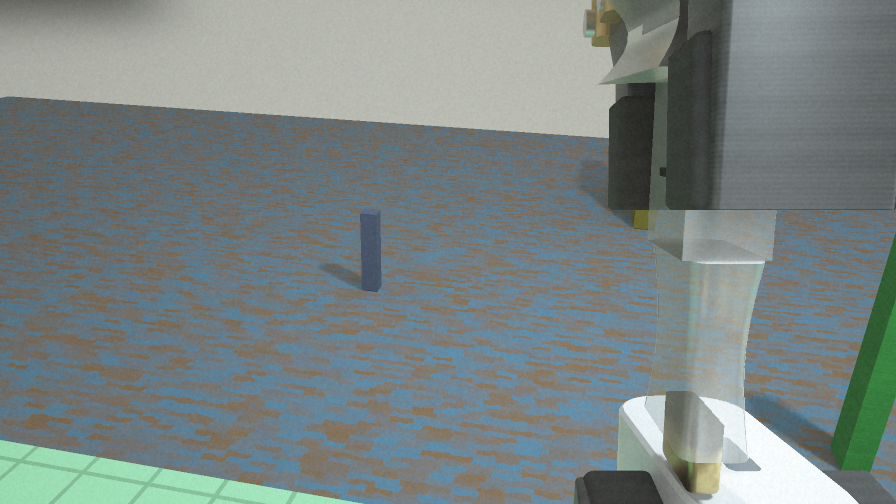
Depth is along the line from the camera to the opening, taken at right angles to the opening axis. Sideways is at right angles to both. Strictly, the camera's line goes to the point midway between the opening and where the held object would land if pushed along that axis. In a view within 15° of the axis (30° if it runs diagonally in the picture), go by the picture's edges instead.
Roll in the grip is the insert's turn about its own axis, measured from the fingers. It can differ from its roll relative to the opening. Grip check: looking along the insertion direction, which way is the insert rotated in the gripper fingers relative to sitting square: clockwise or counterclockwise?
Counterclockwise
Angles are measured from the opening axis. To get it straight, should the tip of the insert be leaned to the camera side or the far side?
Lean it 4° to the camera side.
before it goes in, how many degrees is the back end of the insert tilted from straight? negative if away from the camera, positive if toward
+4°
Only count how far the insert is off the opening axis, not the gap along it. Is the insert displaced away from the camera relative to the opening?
No
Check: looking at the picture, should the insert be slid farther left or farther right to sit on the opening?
Farther right
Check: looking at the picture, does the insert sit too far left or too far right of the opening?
Too far left
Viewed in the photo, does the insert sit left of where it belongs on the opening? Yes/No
Yes
